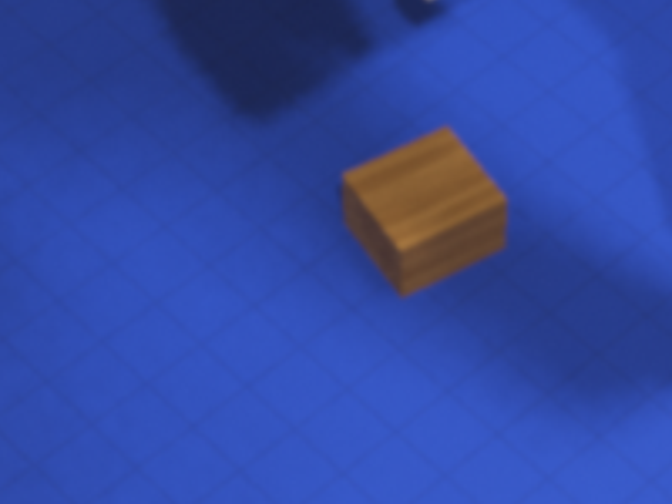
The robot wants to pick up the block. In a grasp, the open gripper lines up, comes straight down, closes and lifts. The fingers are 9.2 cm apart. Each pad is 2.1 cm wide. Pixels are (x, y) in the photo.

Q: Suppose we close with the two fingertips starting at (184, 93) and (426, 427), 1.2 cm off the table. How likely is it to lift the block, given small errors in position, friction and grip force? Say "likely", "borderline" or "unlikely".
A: unlikely
